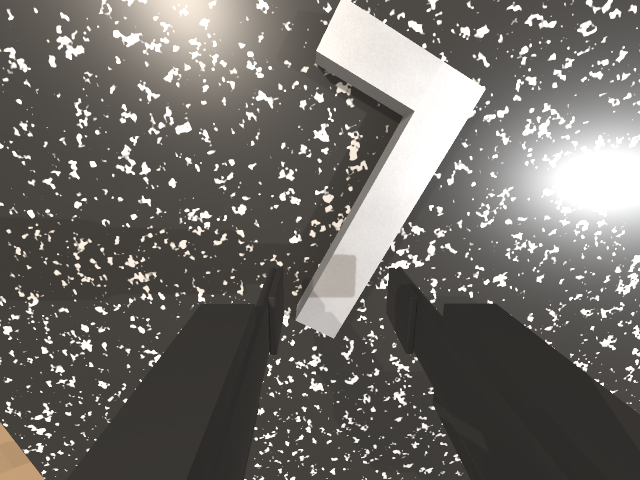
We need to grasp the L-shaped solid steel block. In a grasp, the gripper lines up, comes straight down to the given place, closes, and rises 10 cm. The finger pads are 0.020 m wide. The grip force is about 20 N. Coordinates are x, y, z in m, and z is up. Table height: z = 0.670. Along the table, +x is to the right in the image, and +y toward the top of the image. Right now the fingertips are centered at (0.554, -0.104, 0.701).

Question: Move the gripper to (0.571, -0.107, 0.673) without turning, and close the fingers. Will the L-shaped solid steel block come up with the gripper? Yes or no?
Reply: No
